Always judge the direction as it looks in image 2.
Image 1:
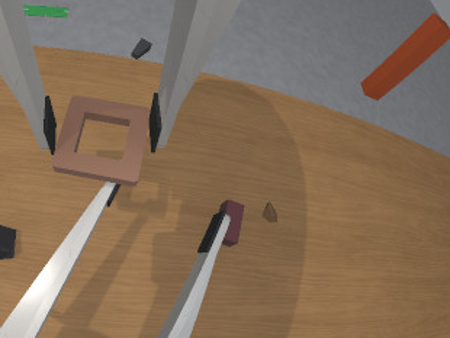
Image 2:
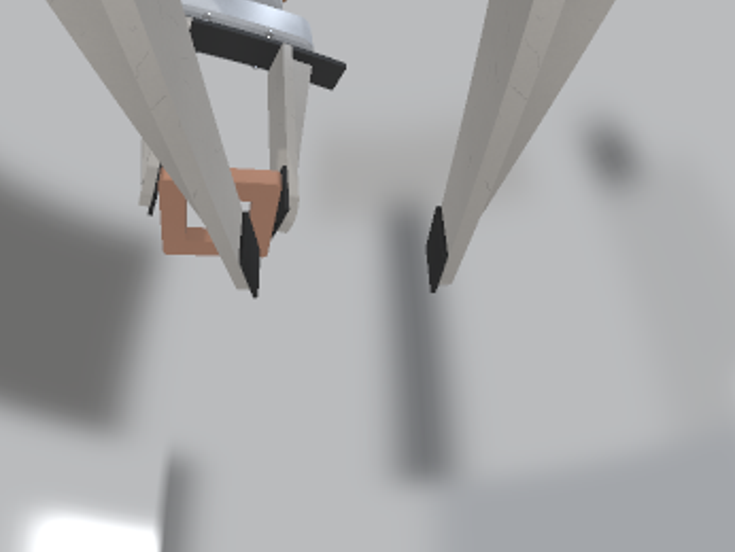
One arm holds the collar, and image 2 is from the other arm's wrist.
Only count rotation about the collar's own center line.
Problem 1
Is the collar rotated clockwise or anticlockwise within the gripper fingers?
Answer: Anticlockwise
